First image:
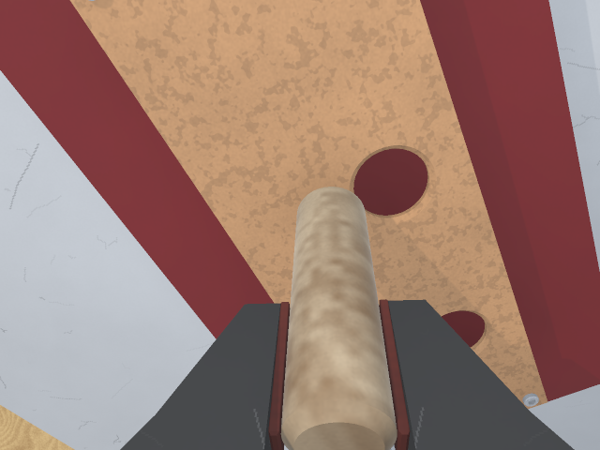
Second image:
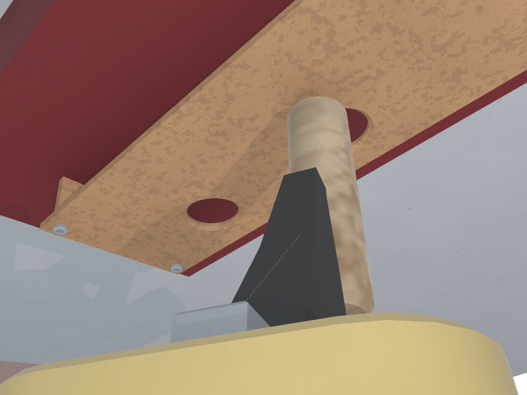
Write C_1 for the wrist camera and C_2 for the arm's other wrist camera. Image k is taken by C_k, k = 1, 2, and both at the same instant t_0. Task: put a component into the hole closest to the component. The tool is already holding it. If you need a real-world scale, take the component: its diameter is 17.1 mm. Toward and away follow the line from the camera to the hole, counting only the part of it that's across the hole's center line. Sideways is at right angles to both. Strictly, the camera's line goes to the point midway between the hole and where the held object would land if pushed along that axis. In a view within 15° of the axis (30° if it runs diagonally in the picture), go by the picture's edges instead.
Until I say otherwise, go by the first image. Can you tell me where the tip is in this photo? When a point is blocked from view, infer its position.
(330, 211)
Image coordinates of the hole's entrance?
(392, 186)
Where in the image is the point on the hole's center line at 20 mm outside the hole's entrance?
(412, 225)
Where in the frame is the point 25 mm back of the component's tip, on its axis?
(333, 276)
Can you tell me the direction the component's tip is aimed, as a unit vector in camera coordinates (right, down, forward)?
[0.03, -0.57, 0.82]
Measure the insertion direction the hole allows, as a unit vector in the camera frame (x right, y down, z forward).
[-0.05, -0.50, 0.86]
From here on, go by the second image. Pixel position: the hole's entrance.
(338, 133)
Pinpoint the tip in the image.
(316, 114)
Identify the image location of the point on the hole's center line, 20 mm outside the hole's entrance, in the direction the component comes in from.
(350, 183)
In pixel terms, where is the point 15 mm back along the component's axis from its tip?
(320, 152)
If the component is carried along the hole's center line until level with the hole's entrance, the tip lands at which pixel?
(314, 102)
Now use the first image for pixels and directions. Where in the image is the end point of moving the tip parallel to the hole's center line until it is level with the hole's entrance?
(328, 203)
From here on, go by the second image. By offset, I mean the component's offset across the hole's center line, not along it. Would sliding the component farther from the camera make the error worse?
No
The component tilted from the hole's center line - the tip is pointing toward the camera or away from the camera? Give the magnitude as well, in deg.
4.9° away
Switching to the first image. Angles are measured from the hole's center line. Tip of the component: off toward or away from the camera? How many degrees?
Toward, 2.4°
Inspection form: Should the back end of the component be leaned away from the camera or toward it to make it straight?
The back end should be leaned 2.4° toward the camera.
